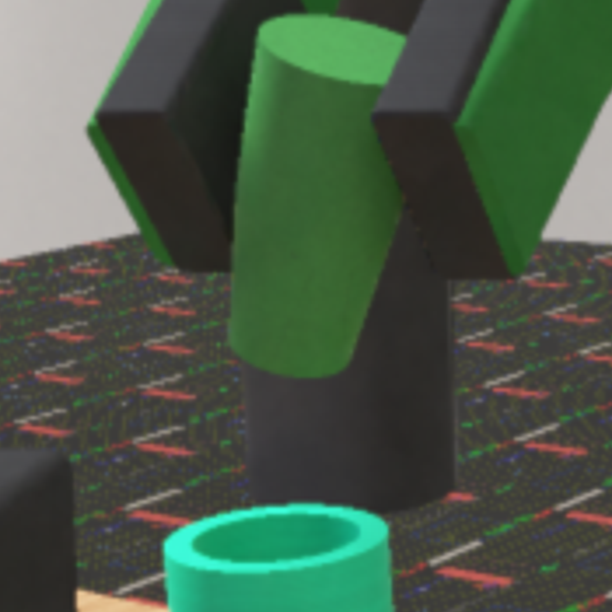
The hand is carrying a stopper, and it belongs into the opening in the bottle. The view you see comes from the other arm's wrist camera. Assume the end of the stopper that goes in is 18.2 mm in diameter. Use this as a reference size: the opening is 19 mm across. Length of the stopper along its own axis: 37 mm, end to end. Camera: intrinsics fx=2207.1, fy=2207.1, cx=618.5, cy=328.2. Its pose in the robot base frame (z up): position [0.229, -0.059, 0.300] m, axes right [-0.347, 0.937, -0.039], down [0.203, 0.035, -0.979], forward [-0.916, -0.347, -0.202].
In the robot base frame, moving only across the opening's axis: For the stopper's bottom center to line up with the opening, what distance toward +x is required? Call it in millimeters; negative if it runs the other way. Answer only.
+6.9
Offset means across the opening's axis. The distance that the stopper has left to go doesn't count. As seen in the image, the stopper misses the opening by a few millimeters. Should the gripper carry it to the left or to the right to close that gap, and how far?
To the left, 3.0 mm
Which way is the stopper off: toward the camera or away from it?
Away from the camera, 6.3 mm.
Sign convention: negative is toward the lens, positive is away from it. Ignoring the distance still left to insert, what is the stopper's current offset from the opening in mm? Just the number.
6.3
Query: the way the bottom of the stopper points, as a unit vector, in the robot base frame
[-0.13, -0.33, -0.93]
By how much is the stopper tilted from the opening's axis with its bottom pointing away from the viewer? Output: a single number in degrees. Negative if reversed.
+16
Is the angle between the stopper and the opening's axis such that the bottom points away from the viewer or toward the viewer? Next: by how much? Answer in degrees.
Away, 16 deg
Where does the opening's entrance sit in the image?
[276, 537]
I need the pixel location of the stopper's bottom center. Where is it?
[289, 347]
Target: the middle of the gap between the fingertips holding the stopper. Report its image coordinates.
[304, 199]
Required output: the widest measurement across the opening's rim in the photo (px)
170 px
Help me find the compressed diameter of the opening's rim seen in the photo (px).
48 px
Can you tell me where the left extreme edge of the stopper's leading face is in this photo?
[229, 339]
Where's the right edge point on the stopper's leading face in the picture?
[349, 355]
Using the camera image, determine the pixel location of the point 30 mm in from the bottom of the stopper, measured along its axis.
[337, 105]
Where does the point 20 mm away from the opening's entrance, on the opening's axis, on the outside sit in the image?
[263, 364]
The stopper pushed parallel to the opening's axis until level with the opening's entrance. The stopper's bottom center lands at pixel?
[302, 519]
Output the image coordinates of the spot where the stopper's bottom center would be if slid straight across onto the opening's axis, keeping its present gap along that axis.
[263, 360]
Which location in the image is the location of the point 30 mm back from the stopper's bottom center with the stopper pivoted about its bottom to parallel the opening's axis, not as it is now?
[271, 84]
